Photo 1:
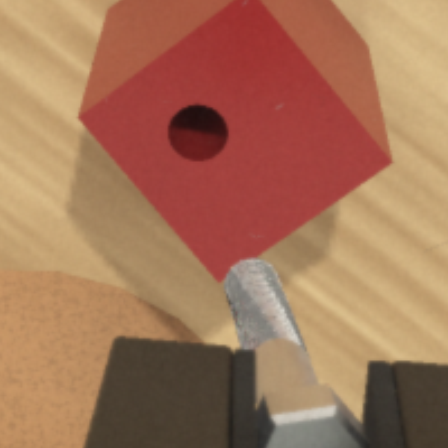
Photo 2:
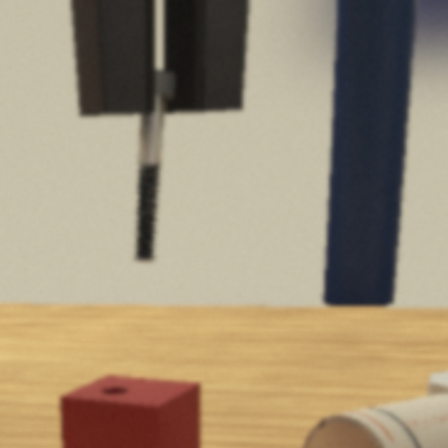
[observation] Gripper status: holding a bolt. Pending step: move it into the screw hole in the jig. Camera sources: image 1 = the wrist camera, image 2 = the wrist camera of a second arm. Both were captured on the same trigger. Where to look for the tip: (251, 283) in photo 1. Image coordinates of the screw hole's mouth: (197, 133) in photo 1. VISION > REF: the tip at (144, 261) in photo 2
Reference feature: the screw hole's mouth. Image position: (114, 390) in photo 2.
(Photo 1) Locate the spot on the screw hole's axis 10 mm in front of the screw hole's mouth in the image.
(194, 168)
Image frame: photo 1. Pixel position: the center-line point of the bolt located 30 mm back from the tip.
(300, 430)
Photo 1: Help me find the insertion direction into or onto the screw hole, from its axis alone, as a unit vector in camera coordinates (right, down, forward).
[0.12, -0.33, 0.93]
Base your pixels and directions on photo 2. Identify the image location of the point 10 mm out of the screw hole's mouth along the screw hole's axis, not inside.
(113, 344)
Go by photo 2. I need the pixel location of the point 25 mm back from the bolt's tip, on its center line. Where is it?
(151, 130)
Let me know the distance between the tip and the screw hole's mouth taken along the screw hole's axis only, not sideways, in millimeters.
27.2 mm
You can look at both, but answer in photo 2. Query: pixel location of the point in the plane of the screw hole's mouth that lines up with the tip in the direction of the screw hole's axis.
(145, 391)
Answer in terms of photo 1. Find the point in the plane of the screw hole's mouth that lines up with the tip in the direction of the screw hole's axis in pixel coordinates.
(251, 171)
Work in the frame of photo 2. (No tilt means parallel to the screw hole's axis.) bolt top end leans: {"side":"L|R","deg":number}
{"side":"R","deg":4}
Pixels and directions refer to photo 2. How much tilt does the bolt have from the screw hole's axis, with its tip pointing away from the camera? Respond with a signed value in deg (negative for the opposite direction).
-7
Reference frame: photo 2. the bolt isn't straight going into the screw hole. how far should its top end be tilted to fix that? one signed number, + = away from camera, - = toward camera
-7°
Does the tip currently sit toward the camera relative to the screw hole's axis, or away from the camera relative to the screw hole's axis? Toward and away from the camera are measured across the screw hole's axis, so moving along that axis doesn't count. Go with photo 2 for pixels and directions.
Toward
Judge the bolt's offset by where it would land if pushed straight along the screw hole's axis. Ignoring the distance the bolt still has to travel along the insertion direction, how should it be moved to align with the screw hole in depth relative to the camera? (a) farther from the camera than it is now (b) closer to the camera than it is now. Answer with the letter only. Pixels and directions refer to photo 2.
a
